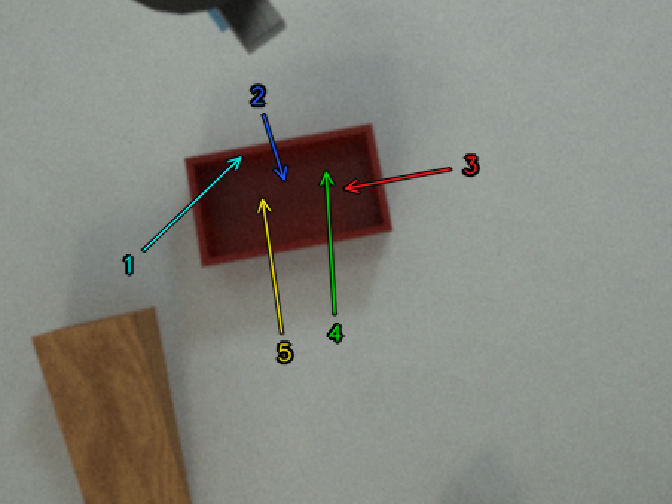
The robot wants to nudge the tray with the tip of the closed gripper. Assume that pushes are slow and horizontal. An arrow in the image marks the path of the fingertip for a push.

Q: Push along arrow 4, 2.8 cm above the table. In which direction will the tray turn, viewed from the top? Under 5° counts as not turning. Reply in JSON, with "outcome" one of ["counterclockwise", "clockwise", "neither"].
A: {"outcome": "counterclockwise"}
